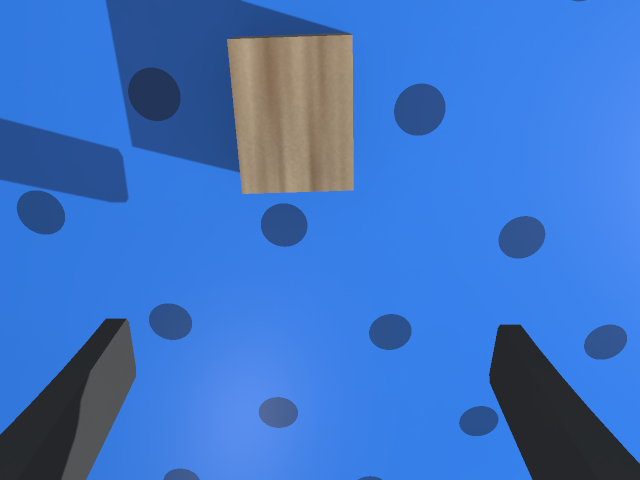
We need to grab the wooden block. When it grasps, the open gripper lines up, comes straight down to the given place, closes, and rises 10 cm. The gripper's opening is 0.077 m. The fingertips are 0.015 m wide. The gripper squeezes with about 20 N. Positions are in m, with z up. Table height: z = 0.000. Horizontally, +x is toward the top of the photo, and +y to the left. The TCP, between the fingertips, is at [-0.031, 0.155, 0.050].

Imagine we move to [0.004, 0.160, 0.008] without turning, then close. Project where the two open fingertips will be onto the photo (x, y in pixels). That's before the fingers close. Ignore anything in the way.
[146, 139] and [442, 144]

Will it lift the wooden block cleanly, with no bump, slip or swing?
Yes

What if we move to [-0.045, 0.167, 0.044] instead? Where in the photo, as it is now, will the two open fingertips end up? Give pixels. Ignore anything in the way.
[99, 380] and [428, 384]

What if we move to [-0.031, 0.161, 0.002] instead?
[165, 252] and [423, 256]

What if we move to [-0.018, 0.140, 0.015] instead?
[225, 228] and [515, 233]
